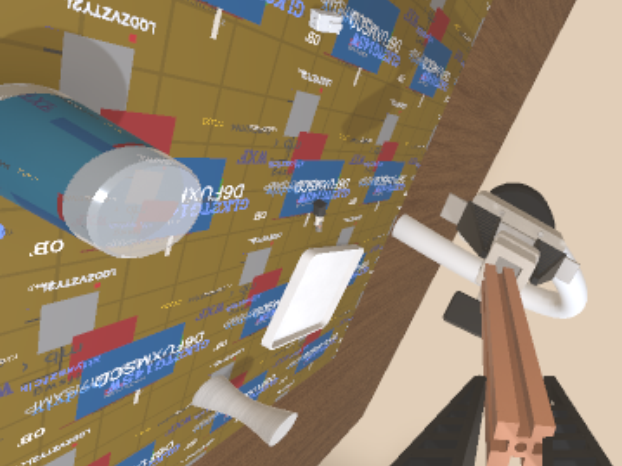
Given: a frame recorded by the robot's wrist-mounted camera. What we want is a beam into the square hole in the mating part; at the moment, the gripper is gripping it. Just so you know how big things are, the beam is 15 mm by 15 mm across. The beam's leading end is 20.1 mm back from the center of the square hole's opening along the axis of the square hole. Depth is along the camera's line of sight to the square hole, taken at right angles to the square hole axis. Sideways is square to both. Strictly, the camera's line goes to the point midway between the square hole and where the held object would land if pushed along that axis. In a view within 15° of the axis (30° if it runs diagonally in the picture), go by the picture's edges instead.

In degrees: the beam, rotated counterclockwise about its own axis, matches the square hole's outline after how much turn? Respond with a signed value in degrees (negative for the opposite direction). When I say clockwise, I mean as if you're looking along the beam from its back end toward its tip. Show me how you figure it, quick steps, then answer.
Across its tip, its midline runs from (482, 276) to (510, 281)
Matched to the square hole, that would run from (484, 273) to (509, 284)
So it's rolled about 15° counterclockwise
Final answer: -15
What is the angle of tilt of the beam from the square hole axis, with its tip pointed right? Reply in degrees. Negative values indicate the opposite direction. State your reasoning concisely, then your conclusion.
Tip at (496, 279)
50 mm back along its center line: (502, 317)
If it were straight, that would be at (482, 310)
The difference has a component of 21.0 px right
At about 2.35 px/mm, that's 21.0 / 2.35 = 8.9 mm
Its back end leans asin(8.9 / 50) = 10° that way, so its tip points left
Final answer: -10
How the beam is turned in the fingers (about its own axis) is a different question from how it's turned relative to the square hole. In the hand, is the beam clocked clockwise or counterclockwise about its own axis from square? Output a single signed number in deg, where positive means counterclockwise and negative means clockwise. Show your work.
Across its tip, its midline runs from (482, 276) to (510, 281)
Square in the fingers, that would run from (482, 279) to (510, 278)
So it's rolled about 13° clockwise
Final answer: -13
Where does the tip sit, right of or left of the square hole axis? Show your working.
Tip at (496, 279), square hole at (505, 273)
Gap along the axis ≈ 20.1 mm
Pushed straight in, it lands at (500, 270)
Its miss has a component of 5.4 px left
Scale that way ≈ 1.73 px/mm
Offset = 5.4 / 1.73 = 3.1 mm
Final answer: left
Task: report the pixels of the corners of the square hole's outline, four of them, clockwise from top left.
(499, 255), (522, 268), (510, 290), (487, 278)
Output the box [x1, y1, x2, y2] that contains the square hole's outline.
[487, 255, 522, 290]
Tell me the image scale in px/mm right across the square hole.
1.7
